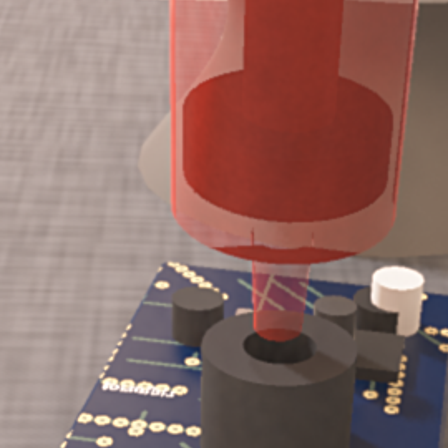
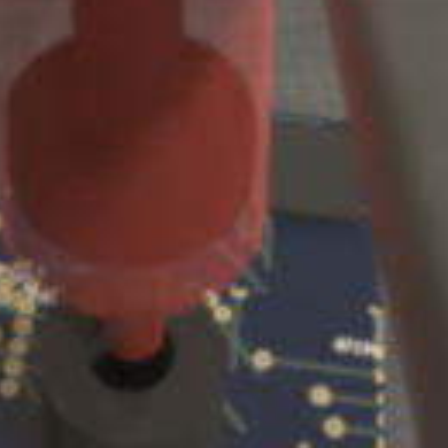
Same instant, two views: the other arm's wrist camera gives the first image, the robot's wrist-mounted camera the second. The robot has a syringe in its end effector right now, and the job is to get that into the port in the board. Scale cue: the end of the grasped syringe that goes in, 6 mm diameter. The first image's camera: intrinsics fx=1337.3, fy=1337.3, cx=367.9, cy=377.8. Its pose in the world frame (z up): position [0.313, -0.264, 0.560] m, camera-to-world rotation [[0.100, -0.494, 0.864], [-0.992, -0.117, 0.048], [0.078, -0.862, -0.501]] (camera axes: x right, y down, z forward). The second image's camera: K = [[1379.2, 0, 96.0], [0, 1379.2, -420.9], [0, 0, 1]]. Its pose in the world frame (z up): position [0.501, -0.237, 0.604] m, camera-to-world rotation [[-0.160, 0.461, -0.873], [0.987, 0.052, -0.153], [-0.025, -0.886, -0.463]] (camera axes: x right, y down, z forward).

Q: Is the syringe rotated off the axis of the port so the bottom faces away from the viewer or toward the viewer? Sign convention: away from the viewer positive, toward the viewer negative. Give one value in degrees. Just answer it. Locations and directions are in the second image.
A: -6
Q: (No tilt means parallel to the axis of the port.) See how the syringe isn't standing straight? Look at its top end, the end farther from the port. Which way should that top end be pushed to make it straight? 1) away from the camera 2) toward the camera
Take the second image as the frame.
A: 2
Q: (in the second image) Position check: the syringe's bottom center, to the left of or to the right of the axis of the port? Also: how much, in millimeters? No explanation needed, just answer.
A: 0 mm
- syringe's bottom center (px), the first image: [278, 327]
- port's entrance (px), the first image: [280, 346]
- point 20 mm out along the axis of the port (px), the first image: [289, 159]
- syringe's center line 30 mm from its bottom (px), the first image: [292, 43]
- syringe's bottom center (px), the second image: [133, 333]
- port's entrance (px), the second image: [130, 349]
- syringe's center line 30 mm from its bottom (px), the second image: [128, 37]
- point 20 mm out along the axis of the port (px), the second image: [126, 184]
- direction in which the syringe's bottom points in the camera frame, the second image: [0.02, 0.93, 0.36]
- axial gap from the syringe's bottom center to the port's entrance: 2 mm
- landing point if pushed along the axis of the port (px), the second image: [134, 349]
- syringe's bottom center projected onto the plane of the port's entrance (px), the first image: [277, 345]
